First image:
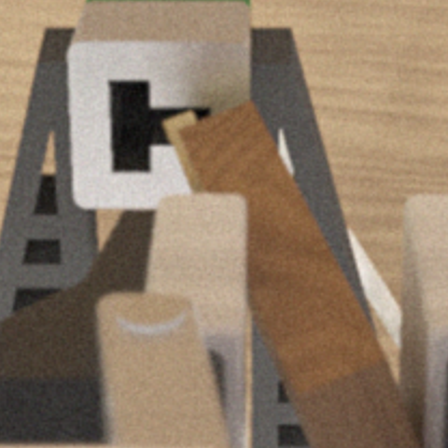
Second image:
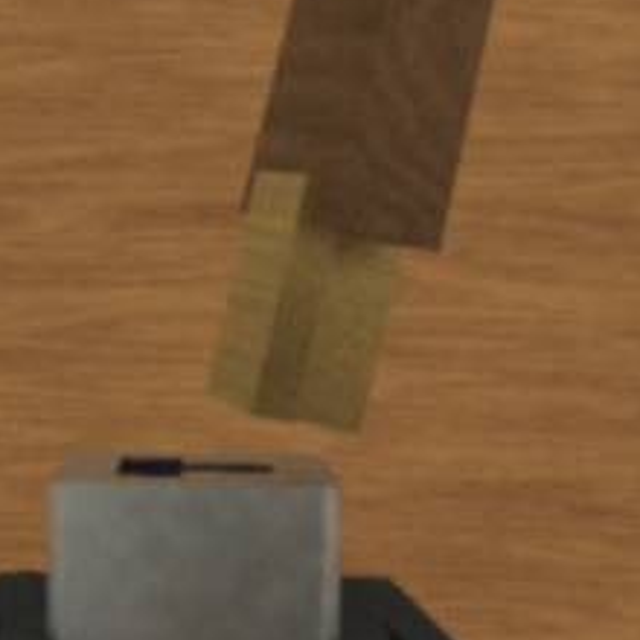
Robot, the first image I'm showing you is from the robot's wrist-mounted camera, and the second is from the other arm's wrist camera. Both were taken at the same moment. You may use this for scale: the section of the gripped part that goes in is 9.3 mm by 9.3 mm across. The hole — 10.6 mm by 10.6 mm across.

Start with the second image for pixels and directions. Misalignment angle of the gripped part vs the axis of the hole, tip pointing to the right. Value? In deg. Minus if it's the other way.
-12

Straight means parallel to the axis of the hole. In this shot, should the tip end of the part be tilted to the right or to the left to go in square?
It should be tilted to the right.

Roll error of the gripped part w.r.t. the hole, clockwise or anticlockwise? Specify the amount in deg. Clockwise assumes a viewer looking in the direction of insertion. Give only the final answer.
anticlockwise, 19°

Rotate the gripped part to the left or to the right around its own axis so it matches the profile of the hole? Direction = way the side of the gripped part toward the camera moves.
left
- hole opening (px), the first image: (160, 126)
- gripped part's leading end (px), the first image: (220, 142)
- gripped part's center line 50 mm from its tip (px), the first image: (343, 398)
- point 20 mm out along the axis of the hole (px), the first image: (147, 207)
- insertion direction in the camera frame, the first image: [0.01, -0.34, 0.94]
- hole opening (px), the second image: (195, 467)
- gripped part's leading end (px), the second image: (289, 417)
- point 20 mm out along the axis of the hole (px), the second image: (201, 174)
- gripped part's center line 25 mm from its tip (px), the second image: (374, 57)
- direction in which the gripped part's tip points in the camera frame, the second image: [-0.23, 0.97, 0.05]
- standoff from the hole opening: 3.6 mm
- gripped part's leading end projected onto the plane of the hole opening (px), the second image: (288, 469)
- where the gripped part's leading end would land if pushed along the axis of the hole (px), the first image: (220, 128)
